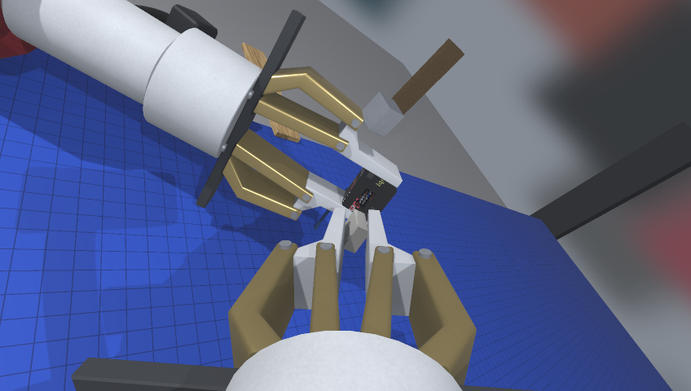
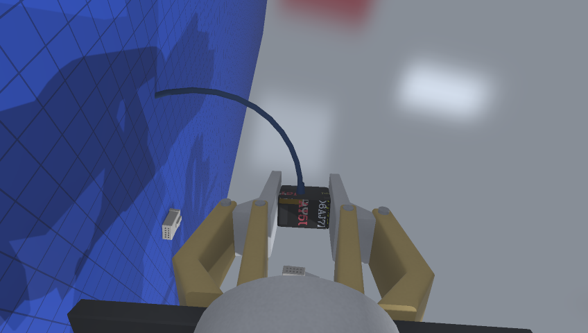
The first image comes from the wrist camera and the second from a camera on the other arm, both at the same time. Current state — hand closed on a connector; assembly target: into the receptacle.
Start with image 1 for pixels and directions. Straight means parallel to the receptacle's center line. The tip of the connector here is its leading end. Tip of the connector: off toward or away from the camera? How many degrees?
Toward, 6°

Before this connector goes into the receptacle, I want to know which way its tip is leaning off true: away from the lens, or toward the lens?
Toward the lens

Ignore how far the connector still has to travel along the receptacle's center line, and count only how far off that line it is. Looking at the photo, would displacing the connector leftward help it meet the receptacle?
No

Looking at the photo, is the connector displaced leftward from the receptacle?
Yes

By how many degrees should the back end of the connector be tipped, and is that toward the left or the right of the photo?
10°, toward the left.

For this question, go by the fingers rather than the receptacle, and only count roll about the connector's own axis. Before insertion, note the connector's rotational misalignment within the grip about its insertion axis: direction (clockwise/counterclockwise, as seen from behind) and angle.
Clockwise, 29°

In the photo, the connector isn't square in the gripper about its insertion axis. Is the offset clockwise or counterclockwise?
Clockwise
